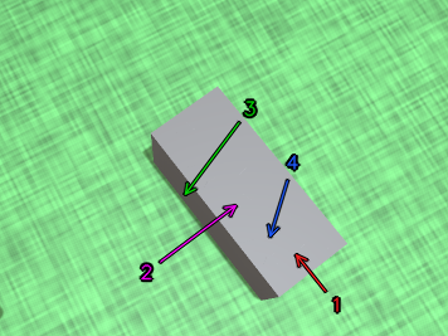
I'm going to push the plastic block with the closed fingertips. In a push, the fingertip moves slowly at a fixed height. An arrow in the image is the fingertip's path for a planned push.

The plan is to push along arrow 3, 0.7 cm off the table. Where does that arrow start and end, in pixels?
From (239, 122) to (185, 194)

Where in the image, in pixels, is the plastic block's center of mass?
(240, 198)

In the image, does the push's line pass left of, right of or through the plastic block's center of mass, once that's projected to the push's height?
Left of it

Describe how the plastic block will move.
It slides, and turns counterclockwise by about 45° (seen from above).
